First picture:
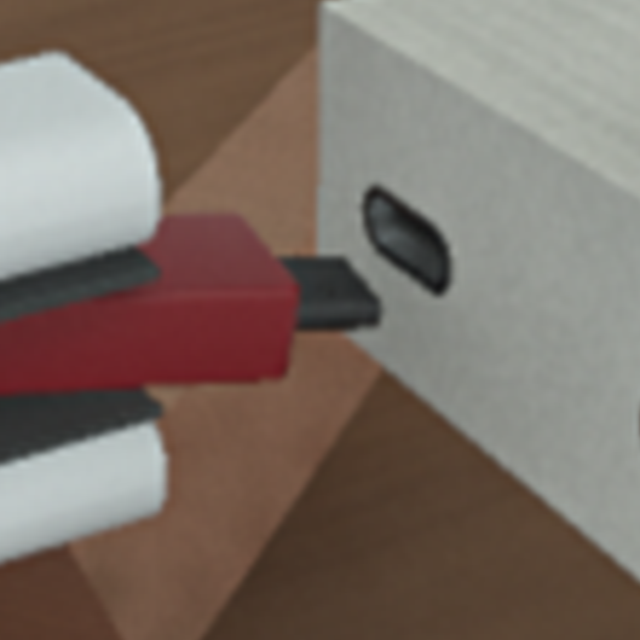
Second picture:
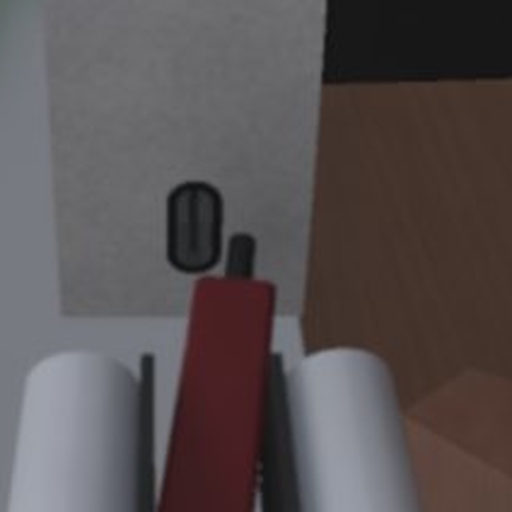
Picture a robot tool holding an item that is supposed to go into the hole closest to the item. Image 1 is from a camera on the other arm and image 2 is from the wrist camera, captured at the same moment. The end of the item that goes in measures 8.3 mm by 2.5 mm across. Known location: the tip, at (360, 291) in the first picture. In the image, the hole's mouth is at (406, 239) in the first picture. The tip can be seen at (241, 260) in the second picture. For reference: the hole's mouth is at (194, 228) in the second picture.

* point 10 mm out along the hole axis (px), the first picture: (277, 274)
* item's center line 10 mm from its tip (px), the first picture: (222, 296)
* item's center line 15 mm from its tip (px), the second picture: (225, 392)
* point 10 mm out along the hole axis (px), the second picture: (196, 297)
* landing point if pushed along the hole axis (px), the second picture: (240, 246)
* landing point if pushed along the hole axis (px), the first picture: (387, 283)
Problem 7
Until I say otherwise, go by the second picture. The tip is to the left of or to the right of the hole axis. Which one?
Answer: right
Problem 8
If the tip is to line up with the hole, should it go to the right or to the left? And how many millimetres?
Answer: 4.2 mm left
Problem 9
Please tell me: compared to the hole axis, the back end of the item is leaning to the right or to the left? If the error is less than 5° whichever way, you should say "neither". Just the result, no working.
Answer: left
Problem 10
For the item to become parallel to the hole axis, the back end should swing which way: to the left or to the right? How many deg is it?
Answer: 8.7° right
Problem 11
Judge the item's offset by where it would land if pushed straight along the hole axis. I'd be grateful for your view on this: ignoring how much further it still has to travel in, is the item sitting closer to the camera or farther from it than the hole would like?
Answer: farther
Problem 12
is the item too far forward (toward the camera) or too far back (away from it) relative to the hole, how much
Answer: too far back, 2.5 mm
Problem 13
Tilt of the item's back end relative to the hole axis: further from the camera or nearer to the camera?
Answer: further
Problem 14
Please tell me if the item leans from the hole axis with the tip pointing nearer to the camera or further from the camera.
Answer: nearer
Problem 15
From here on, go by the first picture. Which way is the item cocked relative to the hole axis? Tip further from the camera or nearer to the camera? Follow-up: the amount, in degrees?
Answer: 4.9° nearer
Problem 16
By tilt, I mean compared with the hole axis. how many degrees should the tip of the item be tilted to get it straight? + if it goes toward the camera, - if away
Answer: -4.9°
